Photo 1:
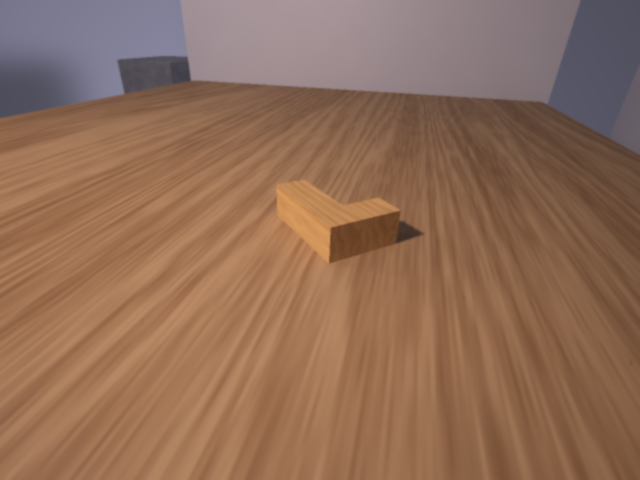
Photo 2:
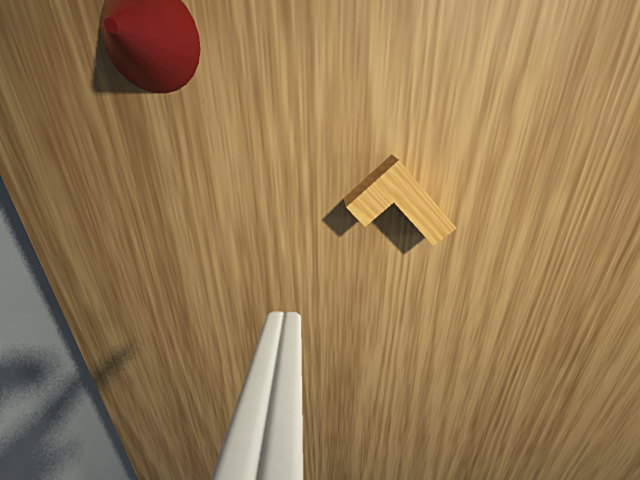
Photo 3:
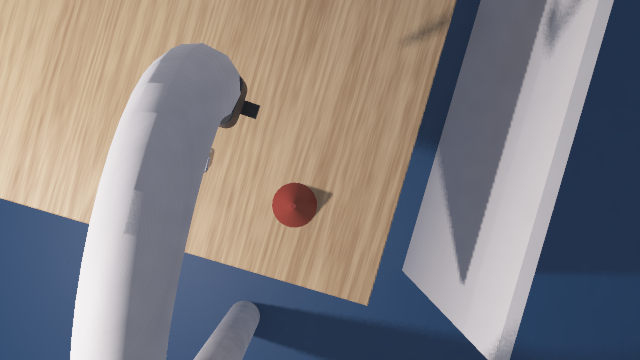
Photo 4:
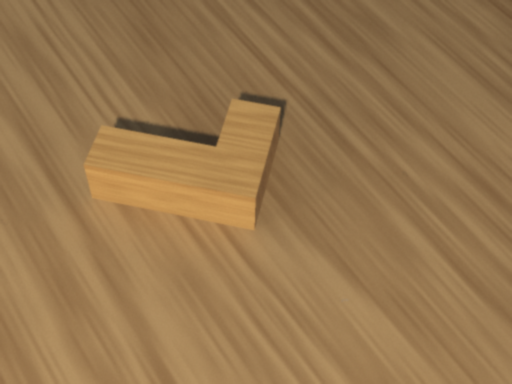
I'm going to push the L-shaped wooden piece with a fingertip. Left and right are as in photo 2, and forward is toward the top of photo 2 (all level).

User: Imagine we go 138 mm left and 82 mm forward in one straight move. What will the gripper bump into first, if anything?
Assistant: Nothing
